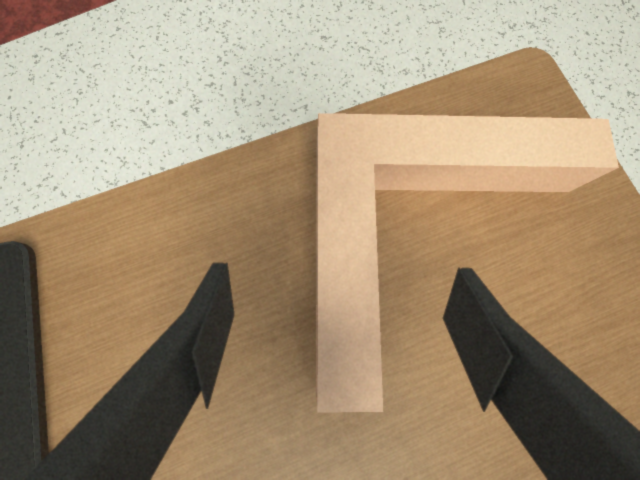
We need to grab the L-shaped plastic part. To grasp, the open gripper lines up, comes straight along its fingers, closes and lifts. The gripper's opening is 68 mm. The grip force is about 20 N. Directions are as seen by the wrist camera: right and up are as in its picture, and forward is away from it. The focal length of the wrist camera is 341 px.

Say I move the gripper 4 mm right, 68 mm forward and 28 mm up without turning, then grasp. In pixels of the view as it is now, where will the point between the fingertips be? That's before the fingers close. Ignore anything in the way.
[341, 217]

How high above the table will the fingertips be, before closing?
25 mm

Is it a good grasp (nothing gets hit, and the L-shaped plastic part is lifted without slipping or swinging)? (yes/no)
yes

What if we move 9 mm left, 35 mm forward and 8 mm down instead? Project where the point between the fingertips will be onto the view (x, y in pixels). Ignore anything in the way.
[314, 297]
